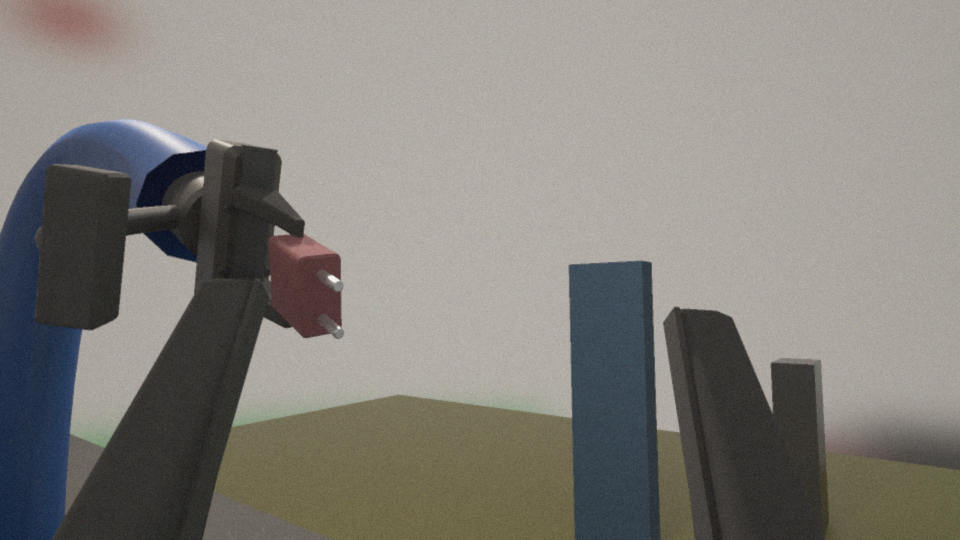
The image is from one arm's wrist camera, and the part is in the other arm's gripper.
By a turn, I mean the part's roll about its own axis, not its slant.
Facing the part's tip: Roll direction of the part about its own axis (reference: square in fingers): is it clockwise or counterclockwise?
Counterclockwise
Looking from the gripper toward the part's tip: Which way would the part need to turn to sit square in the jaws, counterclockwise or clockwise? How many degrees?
8° counterclockwise
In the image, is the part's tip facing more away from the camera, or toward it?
Toward
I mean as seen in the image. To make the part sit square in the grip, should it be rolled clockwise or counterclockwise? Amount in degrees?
8° clockwise
